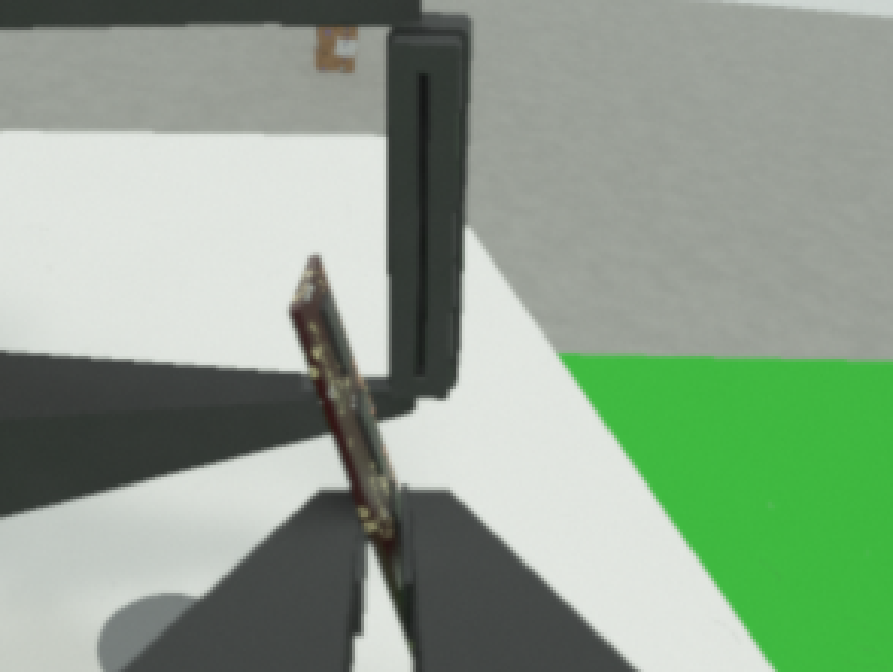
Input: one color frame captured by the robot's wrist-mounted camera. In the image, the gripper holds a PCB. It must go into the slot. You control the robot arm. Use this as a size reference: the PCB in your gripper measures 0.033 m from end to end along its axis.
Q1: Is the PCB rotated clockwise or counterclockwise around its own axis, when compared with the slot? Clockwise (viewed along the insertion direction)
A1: counterclockwise

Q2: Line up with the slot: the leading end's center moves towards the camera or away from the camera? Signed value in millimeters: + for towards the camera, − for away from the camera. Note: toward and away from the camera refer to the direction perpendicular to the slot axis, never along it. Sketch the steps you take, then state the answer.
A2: Leading end at (383, 456), slot at (421, 238)
Gap along the axis ≈ 69.3 mm
Pushed straight in, it lands at (420, 276)
Its miss has a component of 38.1 px away from the camera
Scale that way ≈ 4.63 px/mm
Offset = 38.1 / 4.63 = 8.2 mm
Answer: 8.2

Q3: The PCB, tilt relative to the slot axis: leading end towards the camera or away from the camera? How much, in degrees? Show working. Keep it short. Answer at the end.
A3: If it were straight, the PCB would be seen about 33° from end-on
It's seen about 21° from end-on
Its rear end leans 33 - 21 = 12° towards the camera, so its leading end points away from the camera
Answer: away, 12°

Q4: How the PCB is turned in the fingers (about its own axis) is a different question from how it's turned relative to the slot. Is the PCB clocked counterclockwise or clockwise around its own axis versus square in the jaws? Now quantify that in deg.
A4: counterclockwise, 18°
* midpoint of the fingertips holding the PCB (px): (384, 508)
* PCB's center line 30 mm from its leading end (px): (382, 547)
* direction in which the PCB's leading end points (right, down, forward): [-0.01, -0.34, 0.94]
